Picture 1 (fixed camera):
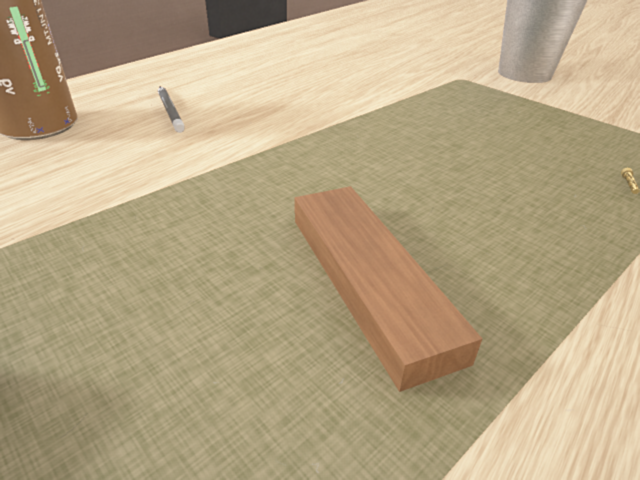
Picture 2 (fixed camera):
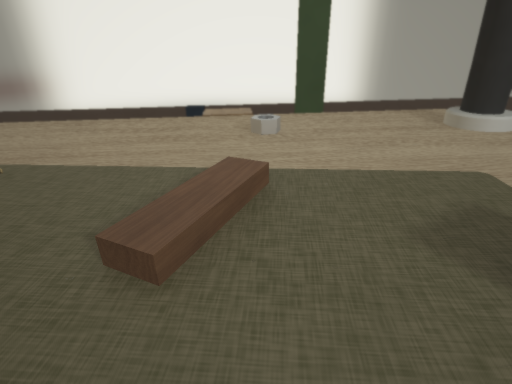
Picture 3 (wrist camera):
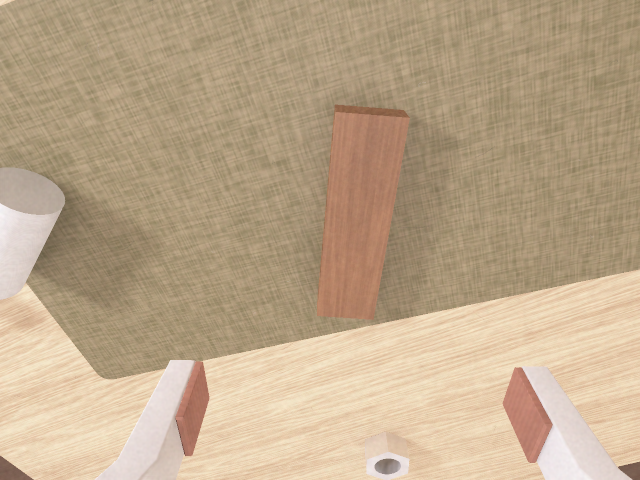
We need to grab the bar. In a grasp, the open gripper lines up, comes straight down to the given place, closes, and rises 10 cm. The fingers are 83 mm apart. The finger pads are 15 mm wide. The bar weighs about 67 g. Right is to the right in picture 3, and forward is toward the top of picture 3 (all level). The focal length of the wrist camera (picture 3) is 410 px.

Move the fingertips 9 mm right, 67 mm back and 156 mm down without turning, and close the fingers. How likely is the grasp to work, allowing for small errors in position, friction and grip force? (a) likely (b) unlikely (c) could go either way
a
